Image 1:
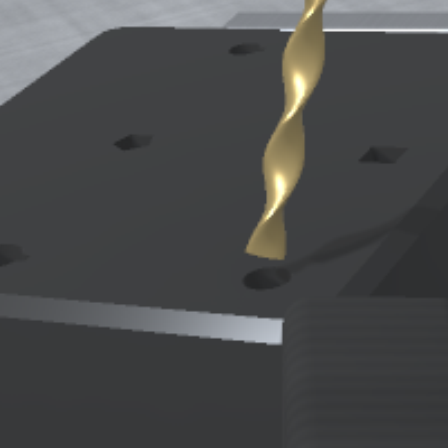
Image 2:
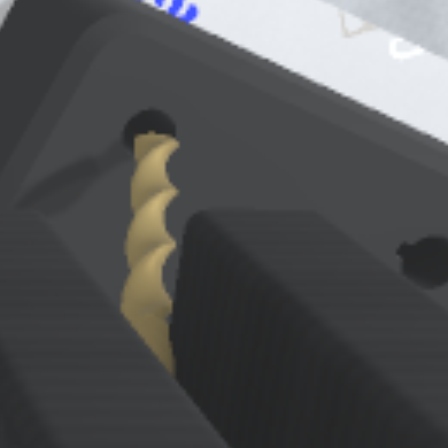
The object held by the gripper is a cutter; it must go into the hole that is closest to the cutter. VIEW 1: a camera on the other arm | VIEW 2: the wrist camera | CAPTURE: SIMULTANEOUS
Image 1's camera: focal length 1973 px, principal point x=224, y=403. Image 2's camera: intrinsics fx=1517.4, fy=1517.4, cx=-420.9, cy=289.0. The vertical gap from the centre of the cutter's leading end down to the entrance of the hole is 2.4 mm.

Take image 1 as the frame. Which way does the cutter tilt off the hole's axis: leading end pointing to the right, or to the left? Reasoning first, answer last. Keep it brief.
Leading end at x=265, y=255
20 mm back along its center line: x=307, y=41
If it were straight, that would be at x=235, y=48
The difference has a component of 72.5 px to the right
At about 11.35 px/mm, that's 72.5 / 11.35 = 6.4 mm
Its tail end leans asin(6.4 / 20) = 19° that way, so its leading end points to the left
So: Left
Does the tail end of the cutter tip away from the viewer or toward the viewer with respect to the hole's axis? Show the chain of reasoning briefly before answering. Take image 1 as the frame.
If it were straight, the cutter would be seen about 65° from end-on
It's seen about 74° from end-on
Its tail end leans 74 - 65 = 9° away from the viewer, so its leading end points toward the viewer
So: Away
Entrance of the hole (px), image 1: x=267, y=278
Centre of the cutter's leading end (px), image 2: x=156, y=142
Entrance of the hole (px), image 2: x=148, y=134
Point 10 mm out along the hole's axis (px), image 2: x=188, y=168
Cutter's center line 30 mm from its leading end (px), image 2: x=147, y=318
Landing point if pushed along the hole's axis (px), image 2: x=147, y=134
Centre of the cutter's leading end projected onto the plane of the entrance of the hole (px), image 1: x=268, y=278
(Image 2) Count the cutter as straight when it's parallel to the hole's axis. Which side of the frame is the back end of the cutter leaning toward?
Left
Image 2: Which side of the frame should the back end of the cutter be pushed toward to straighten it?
Right
